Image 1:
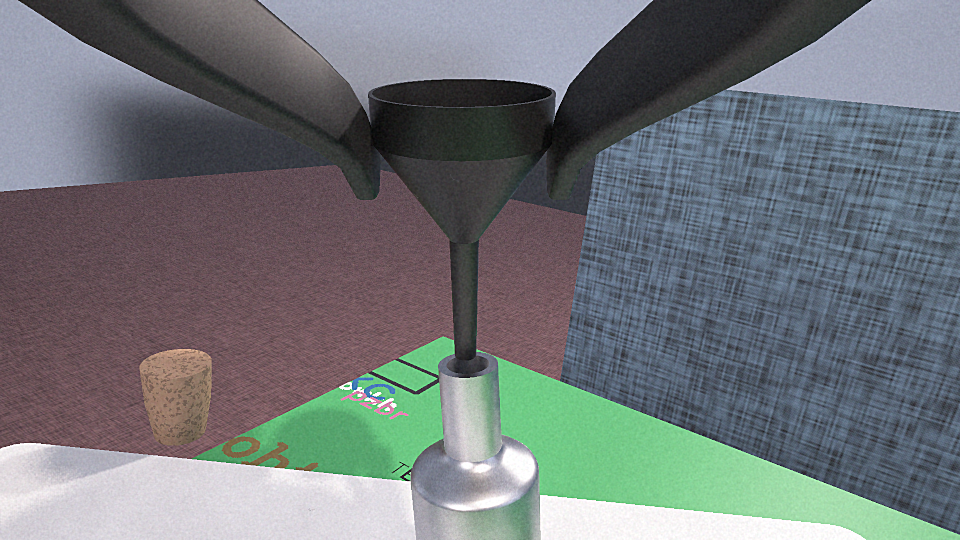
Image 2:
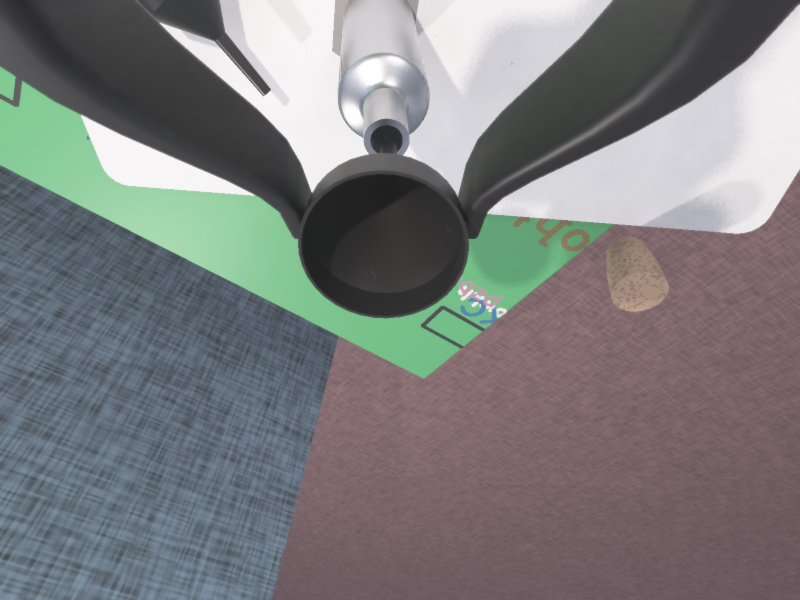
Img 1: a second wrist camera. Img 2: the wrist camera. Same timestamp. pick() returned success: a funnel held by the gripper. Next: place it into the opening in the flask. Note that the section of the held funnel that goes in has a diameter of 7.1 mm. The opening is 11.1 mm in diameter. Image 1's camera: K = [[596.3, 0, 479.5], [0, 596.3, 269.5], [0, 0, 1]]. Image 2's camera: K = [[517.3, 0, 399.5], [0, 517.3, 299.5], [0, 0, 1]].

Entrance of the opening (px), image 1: (467, 364)
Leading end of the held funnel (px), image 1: (465, 354)
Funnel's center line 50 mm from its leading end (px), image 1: (463, 167)
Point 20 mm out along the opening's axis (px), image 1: (463, 290)
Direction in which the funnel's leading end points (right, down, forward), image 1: [0.00, 0.91, 0.42]
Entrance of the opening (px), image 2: (386, 140)
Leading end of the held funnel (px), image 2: (388, 149)
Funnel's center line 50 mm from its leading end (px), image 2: (385, 218)
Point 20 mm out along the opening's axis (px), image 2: (388, 172)
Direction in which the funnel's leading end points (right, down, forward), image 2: [0.00, -0.59, 0.80]
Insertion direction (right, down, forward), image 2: [-0.05, -0.71, 0.71]
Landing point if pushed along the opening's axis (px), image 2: (388, 146)
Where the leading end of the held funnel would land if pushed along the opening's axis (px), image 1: (465, 360)

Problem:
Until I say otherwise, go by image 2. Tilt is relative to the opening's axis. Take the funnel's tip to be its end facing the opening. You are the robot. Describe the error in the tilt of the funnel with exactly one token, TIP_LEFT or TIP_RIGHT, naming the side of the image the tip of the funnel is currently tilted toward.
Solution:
TIP_RIGHT

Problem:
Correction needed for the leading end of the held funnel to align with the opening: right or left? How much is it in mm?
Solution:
Left, 0.5 mm

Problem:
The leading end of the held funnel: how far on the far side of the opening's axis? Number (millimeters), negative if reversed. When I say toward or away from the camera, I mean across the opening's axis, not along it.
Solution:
2.1

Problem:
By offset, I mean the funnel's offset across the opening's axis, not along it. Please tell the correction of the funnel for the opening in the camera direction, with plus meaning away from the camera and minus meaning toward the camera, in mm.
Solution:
-2.1 mm

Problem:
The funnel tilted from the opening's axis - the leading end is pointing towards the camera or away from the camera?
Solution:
Away

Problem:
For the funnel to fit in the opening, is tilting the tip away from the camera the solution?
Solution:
No
